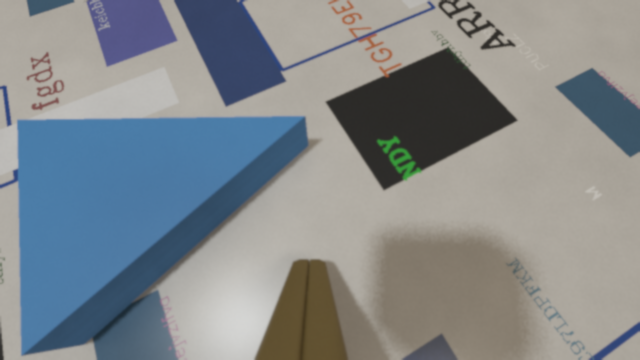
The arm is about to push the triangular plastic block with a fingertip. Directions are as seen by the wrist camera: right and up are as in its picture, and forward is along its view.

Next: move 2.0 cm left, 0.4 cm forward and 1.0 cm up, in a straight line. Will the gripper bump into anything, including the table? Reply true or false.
false

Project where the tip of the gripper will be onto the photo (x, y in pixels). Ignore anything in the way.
[248, 229]
